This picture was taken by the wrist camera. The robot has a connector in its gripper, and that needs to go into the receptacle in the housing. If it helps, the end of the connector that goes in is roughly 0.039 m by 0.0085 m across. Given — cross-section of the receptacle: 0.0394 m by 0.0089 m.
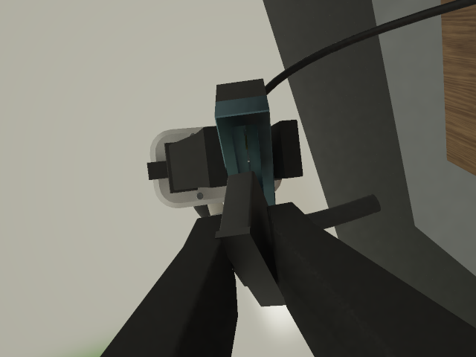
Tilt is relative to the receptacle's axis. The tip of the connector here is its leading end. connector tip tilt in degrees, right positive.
6

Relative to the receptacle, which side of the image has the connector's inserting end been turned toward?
Right

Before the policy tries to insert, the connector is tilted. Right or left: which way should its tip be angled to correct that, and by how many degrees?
Left, 6 degrees

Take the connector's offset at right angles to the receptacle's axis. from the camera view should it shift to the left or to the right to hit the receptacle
to the left

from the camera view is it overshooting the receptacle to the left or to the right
to the right

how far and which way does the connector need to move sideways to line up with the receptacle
2 mm left

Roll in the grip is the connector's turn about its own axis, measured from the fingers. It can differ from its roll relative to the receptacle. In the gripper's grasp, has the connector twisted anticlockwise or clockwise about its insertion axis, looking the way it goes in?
Anticlockwise

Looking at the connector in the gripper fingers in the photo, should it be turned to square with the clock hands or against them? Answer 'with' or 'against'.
with

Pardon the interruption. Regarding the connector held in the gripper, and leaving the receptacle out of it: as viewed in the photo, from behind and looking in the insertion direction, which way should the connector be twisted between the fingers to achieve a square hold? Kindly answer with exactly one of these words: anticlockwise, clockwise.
clockwise

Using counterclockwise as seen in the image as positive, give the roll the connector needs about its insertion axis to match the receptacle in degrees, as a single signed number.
-12

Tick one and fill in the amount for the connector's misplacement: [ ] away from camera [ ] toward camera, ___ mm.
Away from camera, 4 mm

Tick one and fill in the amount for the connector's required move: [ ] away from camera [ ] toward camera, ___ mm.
Toward camera, 4 mm
